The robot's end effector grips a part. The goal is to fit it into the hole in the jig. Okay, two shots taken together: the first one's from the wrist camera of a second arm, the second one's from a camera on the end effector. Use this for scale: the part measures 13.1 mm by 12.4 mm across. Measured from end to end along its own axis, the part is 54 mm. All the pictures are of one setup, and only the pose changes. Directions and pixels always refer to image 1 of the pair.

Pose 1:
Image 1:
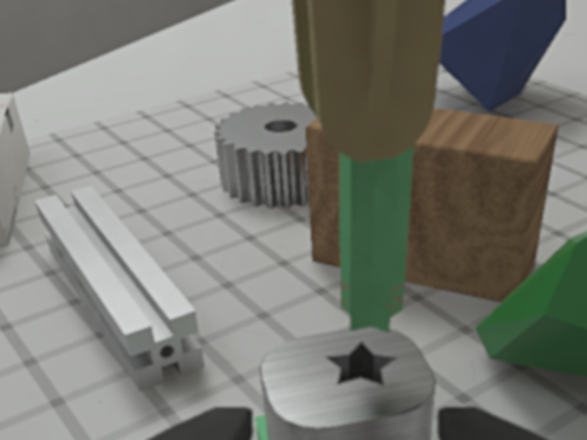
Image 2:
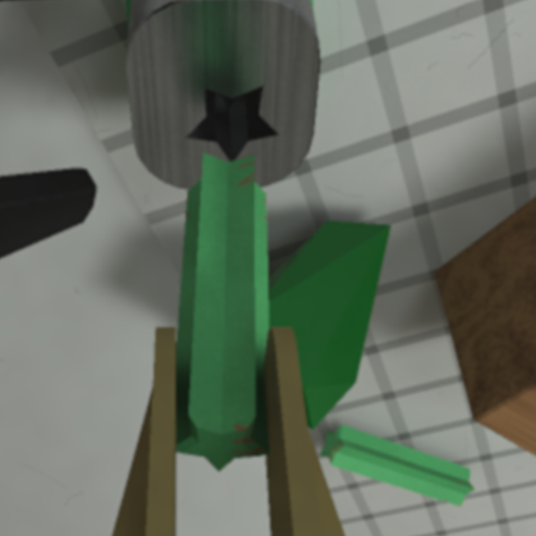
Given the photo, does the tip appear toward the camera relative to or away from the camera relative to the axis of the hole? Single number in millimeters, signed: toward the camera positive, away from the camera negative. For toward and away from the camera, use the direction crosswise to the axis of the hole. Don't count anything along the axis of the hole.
0.7

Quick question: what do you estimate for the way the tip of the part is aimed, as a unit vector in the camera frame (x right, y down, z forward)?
[0.01, 0.73, 0.68]

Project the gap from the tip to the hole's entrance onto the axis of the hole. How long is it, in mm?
12.9 mm

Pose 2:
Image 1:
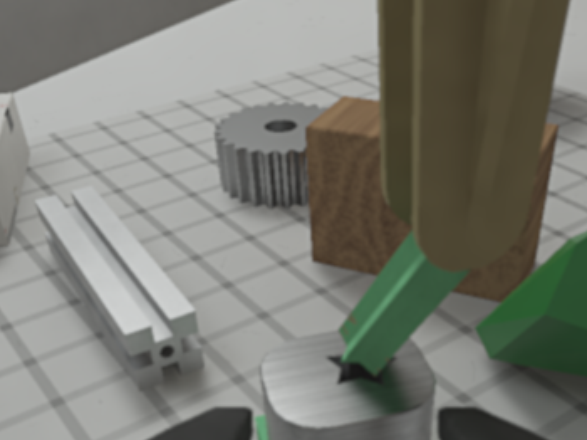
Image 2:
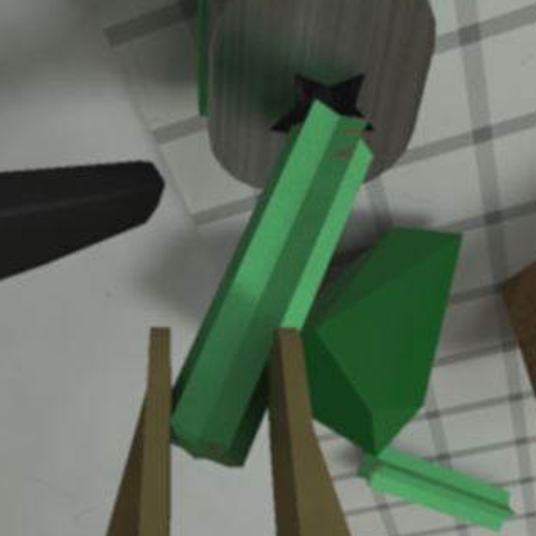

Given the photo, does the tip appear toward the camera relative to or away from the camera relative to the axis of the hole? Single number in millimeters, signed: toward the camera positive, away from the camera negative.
-1.7

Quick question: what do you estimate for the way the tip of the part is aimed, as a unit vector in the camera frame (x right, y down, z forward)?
[-0.40, 0.47, 0.79]

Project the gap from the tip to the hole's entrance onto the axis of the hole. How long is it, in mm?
2.5 mm
